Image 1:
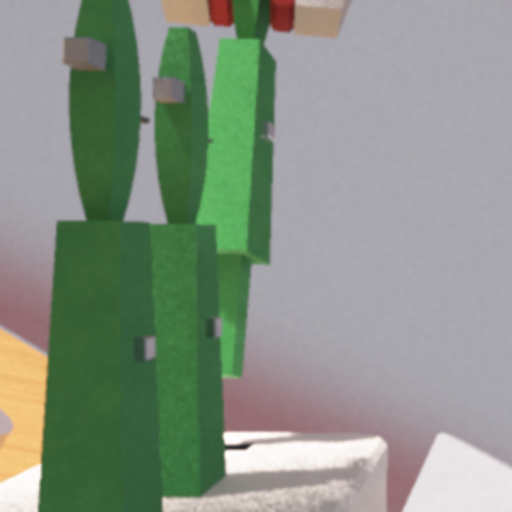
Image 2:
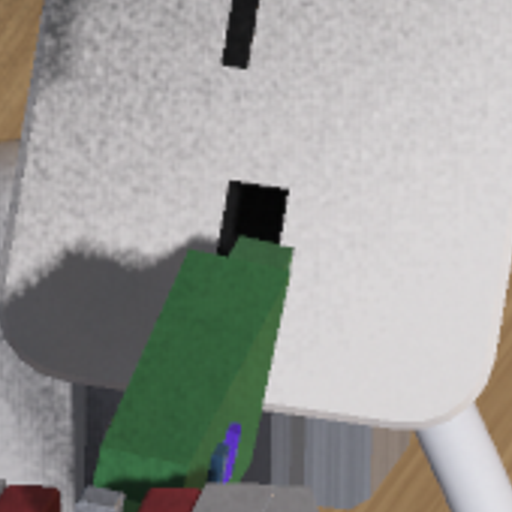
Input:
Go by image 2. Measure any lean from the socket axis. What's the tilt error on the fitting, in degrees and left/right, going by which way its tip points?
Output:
4.3° right
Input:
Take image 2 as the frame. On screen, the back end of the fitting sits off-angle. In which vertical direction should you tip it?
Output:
Up
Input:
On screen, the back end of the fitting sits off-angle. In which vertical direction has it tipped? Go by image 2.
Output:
Down
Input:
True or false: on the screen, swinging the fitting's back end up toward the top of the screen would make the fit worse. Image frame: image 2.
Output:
False
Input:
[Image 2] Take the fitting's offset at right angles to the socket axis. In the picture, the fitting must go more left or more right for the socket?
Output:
More left
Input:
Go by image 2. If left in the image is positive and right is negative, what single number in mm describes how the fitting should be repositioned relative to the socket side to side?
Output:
+1.0 mm
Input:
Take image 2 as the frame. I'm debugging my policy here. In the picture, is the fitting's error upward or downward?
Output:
Downward
